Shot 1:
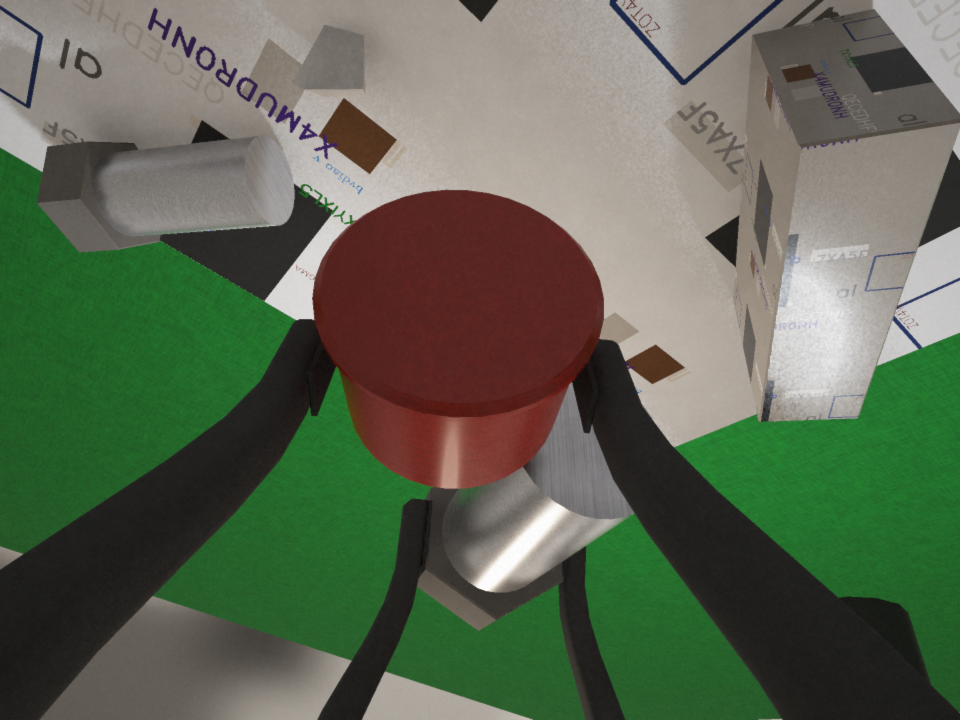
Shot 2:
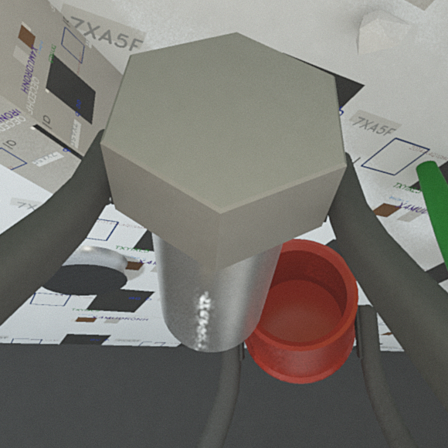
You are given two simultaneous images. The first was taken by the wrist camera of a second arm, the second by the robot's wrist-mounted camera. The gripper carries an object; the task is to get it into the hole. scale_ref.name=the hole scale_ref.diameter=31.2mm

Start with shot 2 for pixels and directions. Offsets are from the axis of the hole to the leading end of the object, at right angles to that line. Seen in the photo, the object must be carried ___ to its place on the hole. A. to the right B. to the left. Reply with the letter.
A
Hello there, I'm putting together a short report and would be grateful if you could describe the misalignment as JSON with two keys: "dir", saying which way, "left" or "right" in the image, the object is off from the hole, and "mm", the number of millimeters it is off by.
{"dir": "left", "mm": 26.4}
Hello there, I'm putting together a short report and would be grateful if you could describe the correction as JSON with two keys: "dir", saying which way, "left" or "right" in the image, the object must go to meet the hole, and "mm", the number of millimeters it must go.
{"dir": "right", "mm": 26.4}
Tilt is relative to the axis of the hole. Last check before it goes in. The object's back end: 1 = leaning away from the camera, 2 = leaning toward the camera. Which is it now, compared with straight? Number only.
2
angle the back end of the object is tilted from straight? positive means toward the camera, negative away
+2°
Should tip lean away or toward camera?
toward
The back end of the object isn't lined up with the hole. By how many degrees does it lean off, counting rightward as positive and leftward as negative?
+11°
